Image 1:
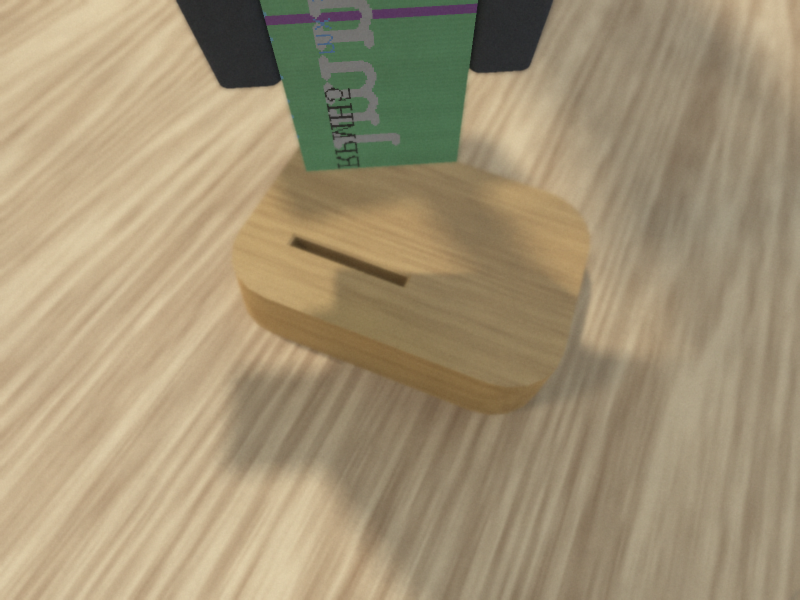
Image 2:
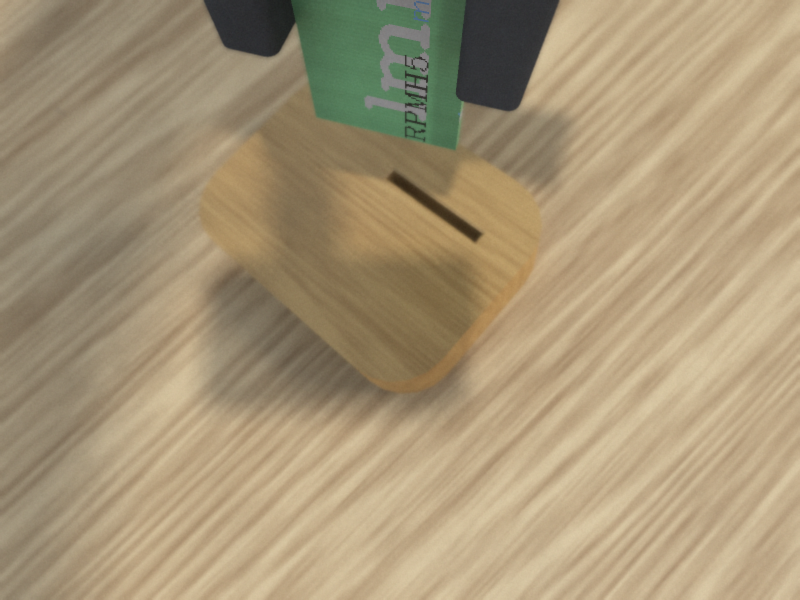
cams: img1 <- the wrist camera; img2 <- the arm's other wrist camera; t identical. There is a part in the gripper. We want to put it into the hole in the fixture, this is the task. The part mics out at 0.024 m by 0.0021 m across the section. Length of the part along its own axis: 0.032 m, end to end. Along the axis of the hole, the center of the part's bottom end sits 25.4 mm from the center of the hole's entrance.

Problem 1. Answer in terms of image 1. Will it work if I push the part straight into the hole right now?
No. Swing the part's back end 6° right and 8° to the far side, pivoting on its leading end. Twist it 25° clockwise, as seen from its back end. Shift the part 5.0 mm left and 1.3 mm to the near side. Then guide it straight in.
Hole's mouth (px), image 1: (348, 259)
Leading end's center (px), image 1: (381, 162)
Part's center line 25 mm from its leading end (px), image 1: (372, 28)
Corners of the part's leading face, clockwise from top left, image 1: (306, 161), (455, 152), (456, 162), (306, 172)
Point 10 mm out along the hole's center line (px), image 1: (349, 227)
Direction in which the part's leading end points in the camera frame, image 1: [0.01, 0.40, 0.91]
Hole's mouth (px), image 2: (432, 204)
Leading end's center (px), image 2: (386, 129)
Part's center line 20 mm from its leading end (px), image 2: (381, 25)
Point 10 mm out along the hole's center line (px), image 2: (427, 178)
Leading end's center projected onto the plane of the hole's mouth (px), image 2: (408, 203)
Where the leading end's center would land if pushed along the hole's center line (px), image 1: (374, 255)
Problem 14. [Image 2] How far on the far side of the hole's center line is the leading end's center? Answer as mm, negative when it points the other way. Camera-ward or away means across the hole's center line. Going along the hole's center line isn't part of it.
1.6
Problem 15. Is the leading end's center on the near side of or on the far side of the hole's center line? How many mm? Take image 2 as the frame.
Far side, 1.6 mm
